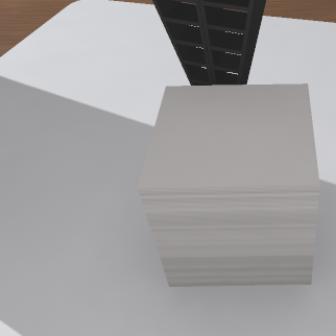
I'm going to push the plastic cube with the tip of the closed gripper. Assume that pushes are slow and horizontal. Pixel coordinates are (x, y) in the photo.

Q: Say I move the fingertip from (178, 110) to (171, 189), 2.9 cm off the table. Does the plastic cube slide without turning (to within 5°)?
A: No.
